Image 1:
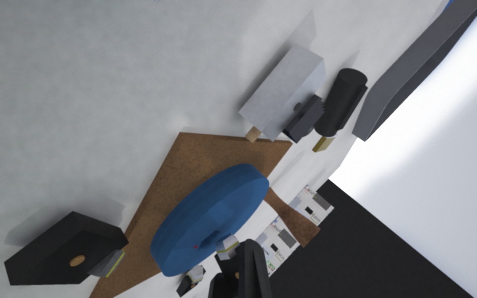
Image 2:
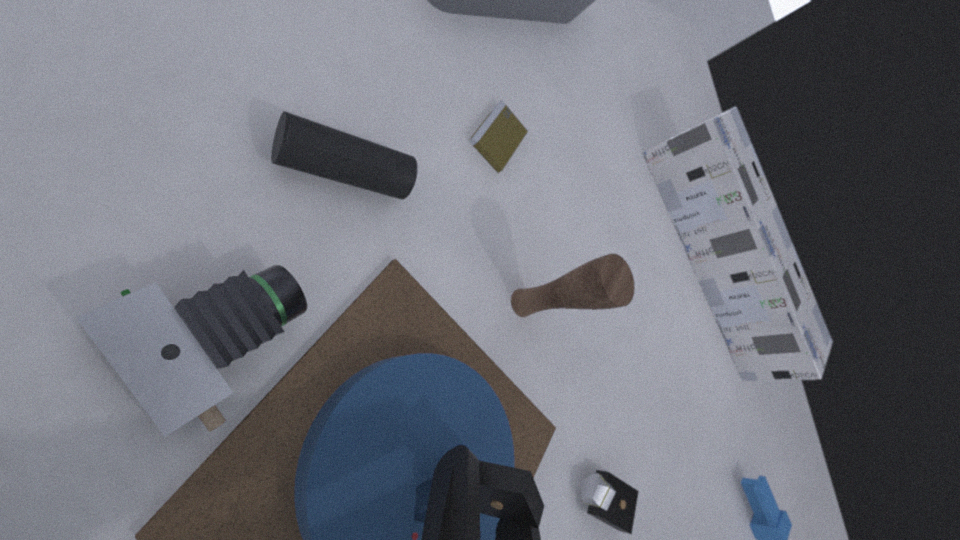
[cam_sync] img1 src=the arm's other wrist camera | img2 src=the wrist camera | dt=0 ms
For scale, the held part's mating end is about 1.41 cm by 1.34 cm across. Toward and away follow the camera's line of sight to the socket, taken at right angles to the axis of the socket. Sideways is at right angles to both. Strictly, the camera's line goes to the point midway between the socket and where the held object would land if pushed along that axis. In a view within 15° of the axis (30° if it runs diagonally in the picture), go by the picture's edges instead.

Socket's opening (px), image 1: x=209, y=239
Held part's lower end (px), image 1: x=224, y=237
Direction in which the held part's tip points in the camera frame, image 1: [-0.46, -0.88, 0.09]
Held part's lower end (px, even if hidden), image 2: x=442, y=478
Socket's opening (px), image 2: x=434, y=501
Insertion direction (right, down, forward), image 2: [-0.61, 0.21, 0.76]
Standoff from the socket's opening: 4.6 mm
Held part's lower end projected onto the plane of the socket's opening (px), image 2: x=435, y=476
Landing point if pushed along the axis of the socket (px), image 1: x=219, y=231
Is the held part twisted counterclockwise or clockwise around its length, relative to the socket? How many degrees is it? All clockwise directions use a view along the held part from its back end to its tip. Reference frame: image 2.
3° clockwise
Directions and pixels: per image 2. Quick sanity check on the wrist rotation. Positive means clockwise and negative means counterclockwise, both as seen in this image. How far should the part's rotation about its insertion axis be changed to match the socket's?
-3°
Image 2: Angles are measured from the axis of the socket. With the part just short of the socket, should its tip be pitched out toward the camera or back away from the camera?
Back away from the camera
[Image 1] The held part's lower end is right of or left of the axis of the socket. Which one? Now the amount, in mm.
7.1 mm right
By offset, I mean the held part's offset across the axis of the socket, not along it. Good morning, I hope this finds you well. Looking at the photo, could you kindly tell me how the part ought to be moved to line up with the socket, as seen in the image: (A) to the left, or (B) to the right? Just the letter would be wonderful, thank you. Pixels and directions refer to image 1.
A
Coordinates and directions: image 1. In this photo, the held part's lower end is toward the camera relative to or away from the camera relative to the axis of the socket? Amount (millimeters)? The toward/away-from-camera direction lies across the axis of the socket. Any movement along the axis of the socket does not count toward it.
1.5 mm away
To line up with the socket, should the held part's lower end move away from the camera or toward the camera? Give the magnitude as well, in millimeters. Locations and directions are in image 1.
1.5 mm toward
